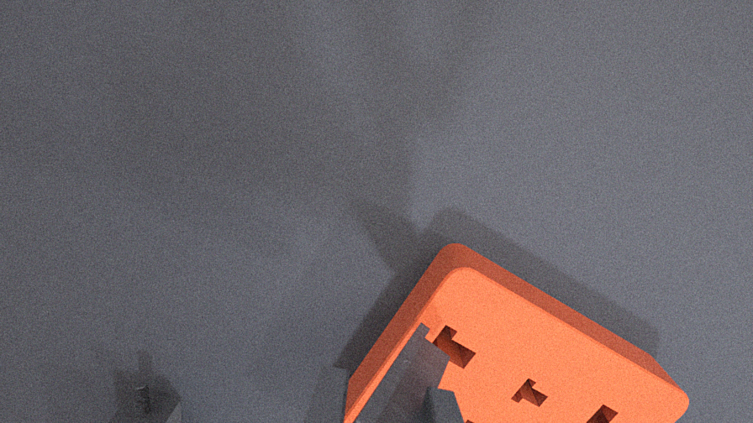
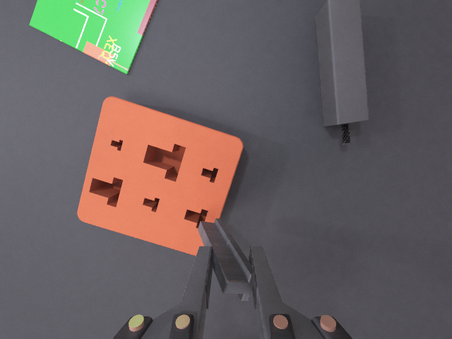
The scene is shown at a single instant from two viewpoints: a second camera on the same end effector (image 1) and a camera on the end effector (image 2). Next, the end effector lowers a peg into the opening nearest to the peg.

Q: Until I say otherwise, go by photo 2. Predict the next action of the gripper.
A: Tilt the peg's tail end 19 deg left, pivoting on its tip. Move the peg 10.7 mm left. Then slide it straight in.
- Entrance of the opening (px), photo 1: [451, 351]
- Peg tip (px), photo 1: [427, 350]
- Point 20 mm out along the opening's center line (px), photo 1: [459, 389]
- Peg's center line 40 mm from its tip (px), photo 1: [391, 416]
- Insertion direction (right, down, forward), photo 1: [0.05, -0.30, 0.95]
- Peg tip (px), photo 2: [208, 226]
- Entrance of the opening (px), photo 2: [195, 217]
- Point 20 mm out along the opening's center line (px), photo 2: [190, 228]
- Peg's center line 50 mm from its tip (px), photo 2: [233, 275]
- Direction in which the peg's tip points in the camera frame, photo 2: [-0.32, -0.22, 0.92]
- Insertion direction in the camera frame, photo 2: [0.00, -0.14, 0.99]
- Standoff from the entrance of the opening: 8.2 mm
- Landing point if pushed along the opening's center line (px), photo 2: [209, 221]
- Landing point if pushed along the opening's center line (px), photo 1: [426, 336]
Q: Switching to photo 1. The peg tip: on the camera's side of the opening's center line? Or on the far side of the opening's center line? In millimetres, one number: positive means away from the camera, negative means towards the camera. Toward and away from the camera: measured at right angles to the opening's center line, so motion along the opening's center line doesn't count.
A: -7.2
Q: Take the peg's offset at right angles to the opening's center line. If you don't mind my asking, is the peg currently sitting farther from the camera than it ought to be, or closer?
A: closer
